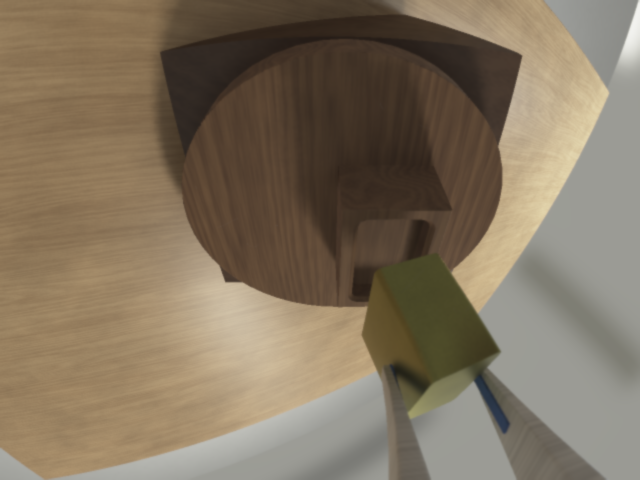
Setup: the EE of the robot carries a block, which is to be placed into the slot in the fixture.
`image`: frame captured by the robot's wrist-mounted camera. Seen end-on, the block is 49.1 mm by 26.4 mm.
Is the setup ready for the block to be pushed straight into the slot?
Not yet. Tilt the block's rear end 17° to the left and 5° toward the viewer, pivoting on its leading end. Move the block 1.4 mm to the left and 2.7 mm away from the viewer. Then push it straight in.
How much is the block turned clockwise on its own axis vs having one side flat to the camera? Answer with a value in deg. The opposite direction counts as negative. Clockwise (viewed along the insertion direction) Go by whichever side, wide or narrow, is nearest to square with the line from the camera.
+25
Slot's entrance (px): (388, 266)
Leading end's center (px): (397, 299)
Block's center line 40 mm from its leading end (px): (442, 386)
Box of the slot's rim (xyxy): [351, 223, 432, 300]
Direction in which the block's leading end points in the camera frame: [-0.30, -0.68, 0.66]
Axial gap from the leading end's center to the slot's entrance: 19.8 mm
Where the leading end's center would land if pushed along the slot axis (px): (390, 261)
